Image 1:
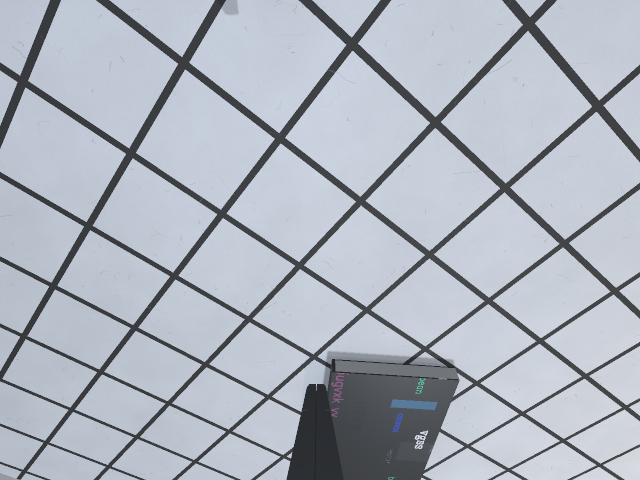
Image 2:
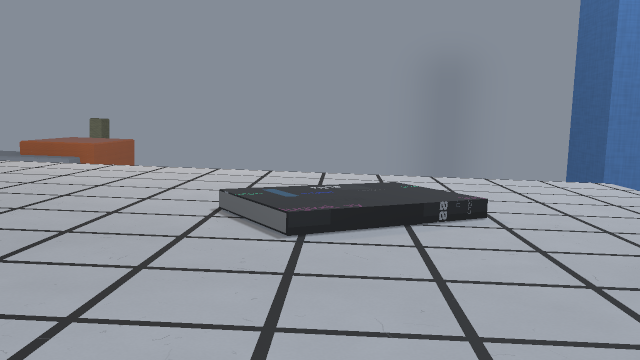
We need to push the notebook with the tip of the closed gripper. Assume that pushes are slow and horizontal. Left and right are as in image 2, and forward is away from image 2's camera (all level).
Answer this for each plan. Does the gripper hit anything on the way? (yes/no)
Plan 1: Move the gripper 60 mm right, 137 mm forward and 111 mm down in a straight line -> yes
